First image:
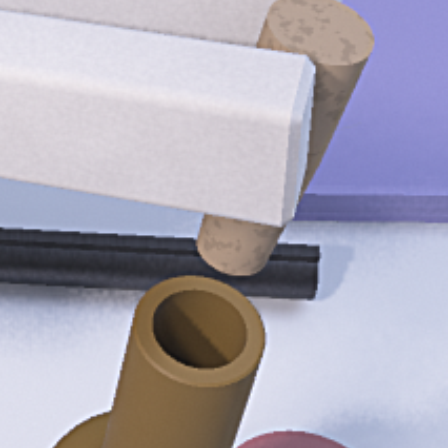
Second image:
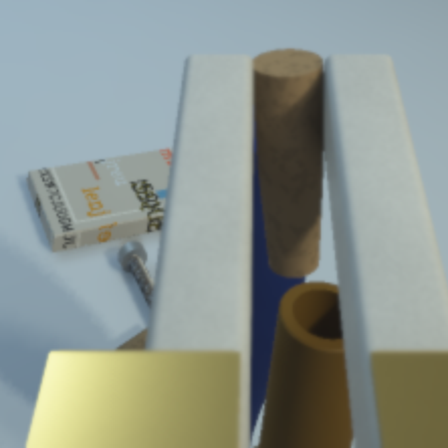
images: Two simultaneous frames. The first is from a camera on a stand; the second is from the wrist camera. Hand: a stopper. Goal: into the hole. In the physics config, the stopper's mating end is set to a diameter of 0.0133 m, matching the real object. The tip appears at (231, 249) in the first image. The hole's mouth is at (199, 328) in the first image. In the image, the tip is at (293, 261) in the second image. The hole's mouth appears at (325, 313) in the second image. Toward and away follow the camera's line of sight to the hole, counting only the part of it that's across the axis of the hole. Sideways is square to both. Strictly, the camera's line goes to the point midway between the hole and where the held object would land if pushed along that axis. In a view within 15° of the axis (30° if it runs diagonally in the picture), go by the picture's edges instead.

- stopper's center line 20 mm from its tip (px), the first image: (271, 150)
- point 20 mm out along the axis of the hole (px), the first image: (222, 247)
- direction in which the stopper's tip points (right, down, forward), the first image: [-0.13, 0.74, 0.66]
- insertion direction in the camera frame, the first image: [0.00, 0.66, 0.75]
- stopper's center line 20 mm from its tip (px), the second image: (290, 169)
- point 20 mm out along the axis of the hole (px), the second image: (339, 227)
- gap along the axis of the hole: 10 mm
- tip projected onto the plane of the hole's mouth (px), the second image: (287, 304)
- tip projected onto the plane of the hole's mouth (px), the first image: (220, 289)

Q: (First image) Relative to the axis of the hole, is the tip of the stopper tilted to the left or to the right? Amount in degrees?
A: 4.2 degrees left

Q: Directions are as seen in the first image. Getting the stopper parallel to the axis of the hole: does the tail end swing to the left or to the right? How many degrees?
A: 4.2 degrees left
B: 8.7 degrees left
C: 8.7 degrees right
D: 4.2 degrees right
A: A

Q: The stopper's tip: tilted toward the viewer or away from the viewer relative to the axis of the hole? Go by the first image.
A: toward

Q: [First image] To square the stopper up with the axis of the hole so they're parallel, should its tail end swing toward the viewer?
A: yes

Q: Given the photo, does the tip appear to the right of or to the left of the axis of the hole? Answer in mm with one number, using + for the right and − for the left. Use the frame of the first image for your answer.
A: 1

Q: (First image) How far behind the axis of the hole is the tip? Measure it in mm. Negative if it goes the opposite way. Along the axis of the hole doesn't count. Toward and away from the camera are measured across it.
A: 8

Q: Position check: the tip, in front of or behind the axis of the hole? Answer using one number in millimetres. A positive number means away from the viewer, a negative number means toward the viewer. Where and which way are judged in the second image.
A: 0
